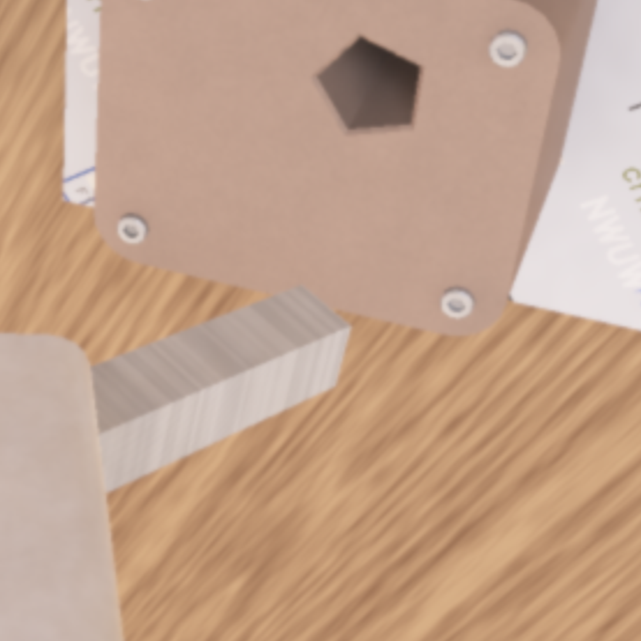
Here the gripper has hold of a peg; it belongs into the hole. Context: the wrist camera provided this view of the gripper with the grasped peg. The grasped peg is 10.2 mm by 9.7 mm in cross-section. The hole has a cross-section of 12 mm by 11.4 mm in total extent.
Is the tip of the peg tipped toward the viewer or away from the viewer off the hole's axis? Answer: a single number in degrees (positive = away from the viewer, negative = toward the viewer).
12

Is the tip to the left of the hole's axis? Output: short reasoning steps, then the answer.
Tip at [304, 339], hole at [369, 89]
Gap along the axis ≈ 46.0 mm
Pushed straight in, it lands at [421, 102]
Its miss has a component of 52.3 px to the right
Scale that way ≈ 8.96 px/mm
Offset = 52.3 / 8.96 = 5.8 mm
Answer: No

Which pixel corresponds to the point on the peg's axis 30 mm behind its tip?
[118, 418]

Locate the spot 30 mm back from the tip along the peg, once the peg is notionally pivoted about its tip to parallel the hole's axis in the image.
[205, 540]
